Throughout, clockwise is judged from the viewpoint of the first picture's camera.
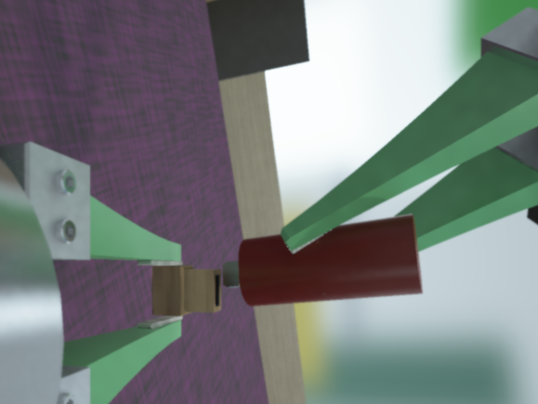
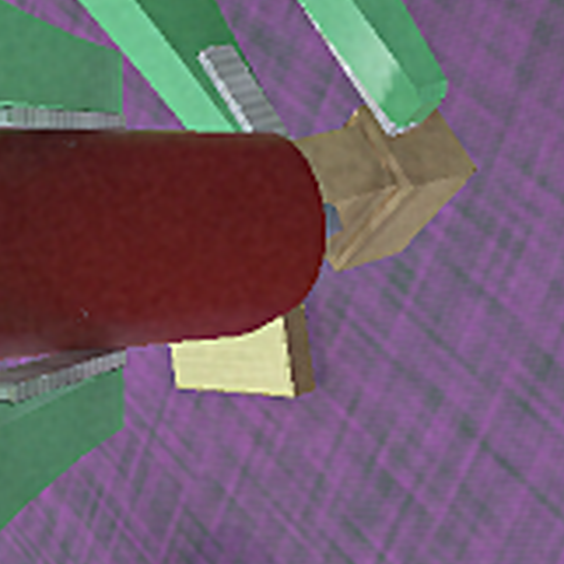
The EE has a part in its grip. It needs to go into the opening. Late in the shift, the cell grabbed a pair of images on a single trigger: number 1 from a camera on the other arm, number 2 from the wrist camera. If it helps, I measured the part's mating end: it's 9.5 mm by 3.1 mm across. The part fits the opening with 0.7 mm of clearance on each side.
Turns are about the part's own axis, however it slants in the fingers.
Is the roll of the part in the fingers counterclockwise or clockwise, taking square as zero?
counterclockwise
